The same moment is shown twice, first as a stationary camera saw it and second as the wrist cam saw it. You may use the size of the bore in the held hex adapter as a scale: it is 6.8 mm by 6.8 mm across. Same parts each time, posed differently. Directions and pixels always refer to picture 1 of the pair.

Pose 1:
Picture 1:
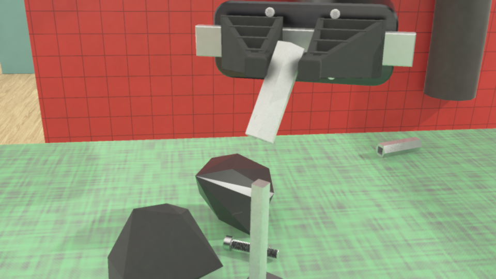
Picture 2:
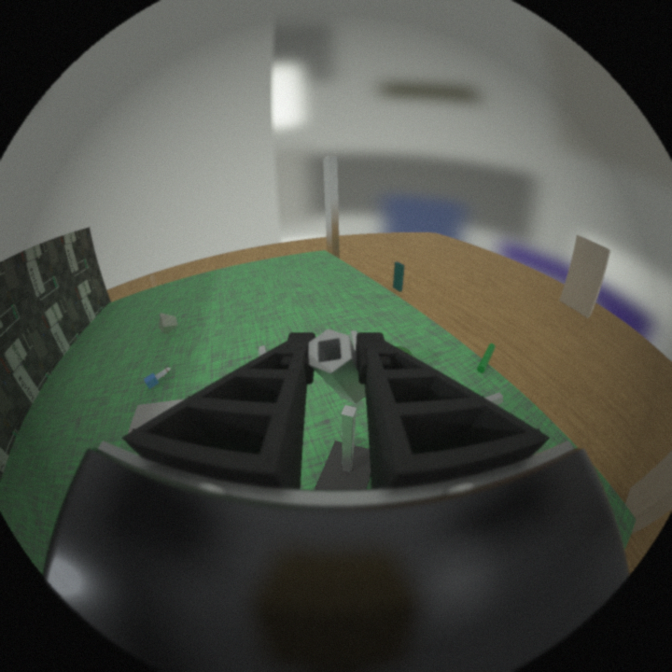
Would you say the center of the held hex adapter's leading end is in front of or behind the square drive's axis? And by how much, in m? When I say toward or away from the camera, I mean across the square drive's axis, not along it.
behind, 0.0035 m
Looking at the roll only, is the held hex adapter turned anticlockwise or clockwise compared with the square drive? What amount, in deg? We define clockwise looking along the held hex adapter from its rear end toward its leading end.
anticlockwise, 19 degrees
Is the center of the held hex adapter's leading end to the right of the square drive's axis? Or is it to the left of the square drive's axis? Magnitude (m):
left, 0.0014 m
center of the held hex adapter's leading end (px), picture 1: [259, 139]
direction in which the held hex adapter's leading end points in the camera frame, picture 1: [-0.33, 0.94, -0.04]
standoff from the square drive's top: 0.0199 m

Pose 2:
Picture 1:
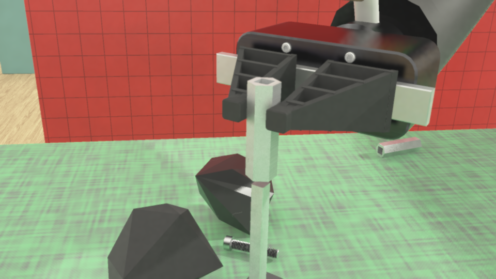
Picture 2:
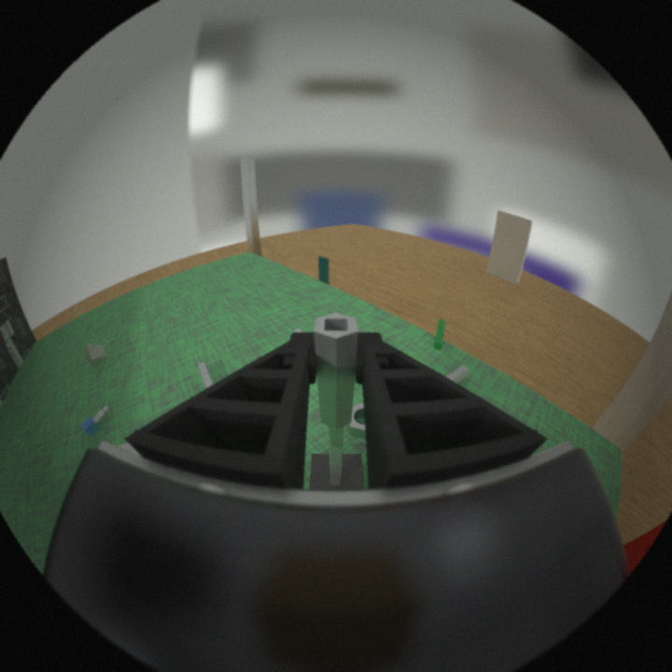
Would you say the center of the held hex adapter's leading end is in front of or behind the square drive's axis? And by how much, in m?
0.0000 m
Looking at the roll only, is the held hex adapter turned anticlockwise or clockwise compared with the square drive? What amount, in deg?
0 degrees
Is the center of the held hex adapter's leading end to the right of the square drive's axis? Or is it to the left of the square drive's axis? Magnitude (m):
0.0000 m
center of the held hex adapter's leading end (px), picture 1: [261, 175]
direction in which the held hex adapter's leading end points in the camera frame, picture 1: [-0.02, 0.92, 0.38]
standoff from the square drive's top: 0.0038 m

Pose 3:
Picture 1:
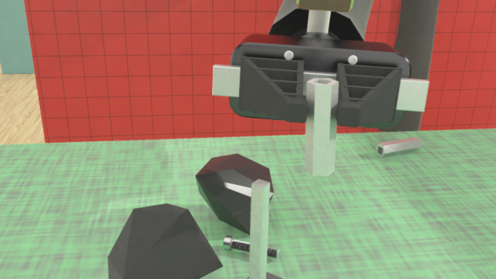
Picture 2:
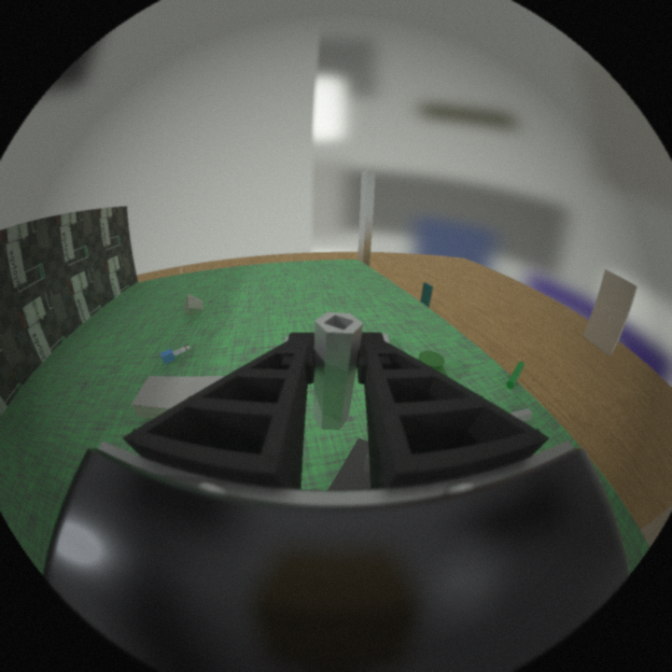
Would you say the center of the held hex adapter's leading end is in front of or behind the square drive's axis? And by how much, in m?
behind, 0.0156 m
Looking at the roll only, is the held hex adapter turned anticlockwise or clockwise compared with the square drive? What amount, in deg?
clockwise, 3 degrees
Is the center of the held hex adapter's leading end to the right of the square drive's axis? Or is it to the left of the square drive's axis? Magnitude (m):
right, 0.0264 m
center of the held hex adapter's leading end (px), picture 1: [319, 171]
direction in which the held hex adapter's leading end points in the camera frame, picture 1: [0.02, 0.93, 0.36]
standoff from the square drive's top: 0.0004 m

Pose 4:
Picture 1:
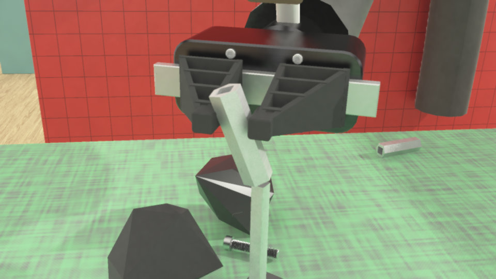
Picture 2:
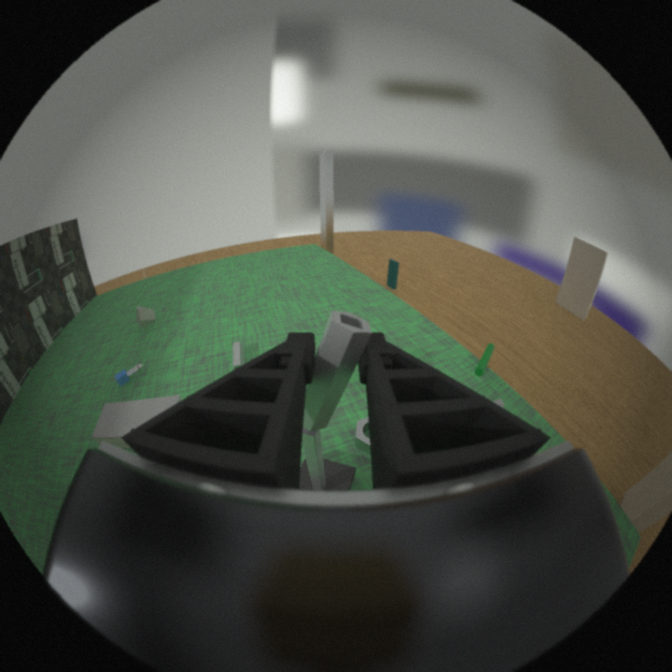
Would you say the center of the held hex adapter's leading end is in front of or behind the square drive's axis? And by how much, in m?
in front, 0.0023 m
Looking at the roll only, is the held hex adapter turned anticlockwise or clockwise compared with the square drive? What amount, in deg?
anticlockwise, 18 degrees
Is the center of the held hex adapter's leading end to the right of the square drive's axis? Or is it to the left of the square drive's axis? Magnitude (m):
left, 0.0011 m
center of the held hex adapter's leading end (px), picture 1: [258, 178]
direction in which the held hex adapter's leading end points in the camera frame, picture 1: [0.33, 0.86, 0.39]
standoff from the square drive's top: 0.0035 m

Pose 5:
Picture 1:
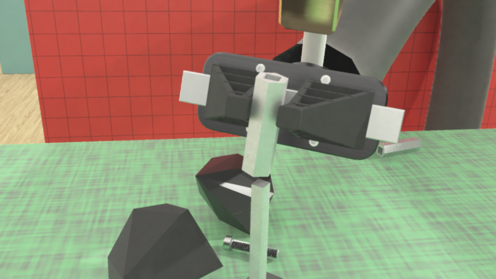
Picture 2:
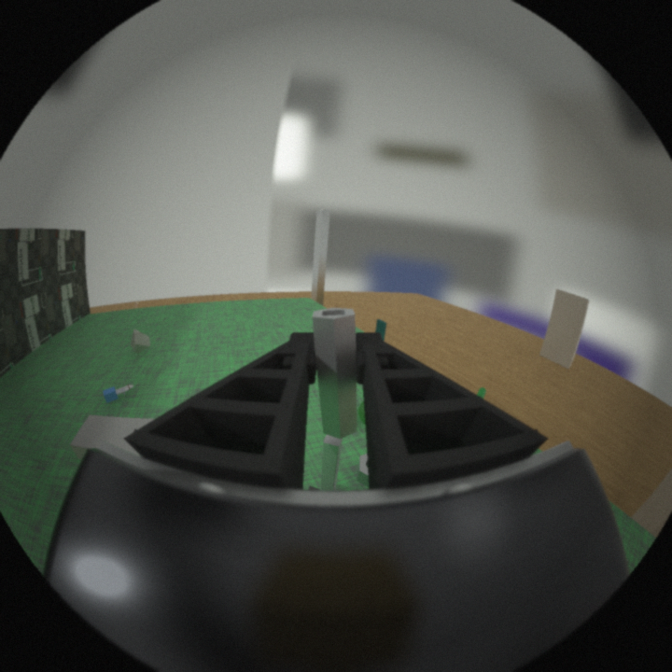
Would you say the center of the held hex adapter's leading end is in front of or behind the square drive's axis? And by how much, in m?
behind, 0.0003 m
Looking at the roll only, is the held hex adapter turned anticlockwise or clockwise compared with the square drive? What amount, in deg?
anticlockwise, 18 degrees
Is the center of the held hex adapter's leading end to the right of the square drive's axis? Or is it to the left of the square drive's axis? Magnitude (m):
left, 0.0020 m
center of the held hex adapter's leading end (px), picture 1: [256, 170]
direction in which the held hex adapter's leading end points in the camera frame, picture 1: [-0.14, 0.90, 0.42]
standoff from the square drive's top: 0.0064 m

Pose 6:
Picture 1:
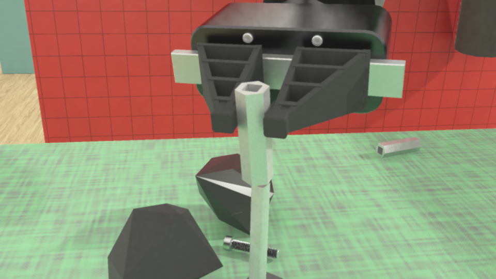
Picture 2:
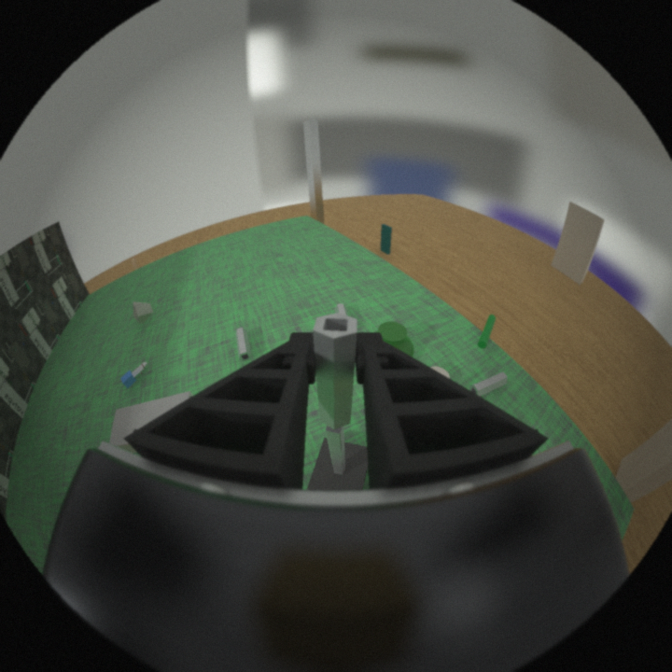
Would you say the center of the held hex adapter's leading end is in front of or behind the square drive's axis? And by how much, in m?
in front, 0.0023 m
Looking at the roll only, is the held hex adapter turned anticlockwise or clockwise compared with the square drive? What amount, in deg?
anticlockwise, 10 degrees
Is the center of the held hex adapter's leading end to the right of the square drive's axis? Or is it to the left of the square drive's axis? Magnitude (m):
left, 0.0014 m
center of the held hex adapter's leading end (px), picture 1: [257, 178]
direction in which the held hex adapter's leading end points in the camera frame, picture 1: [0.06, 0.87, 0.49]
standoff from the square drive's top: 0.0038 m
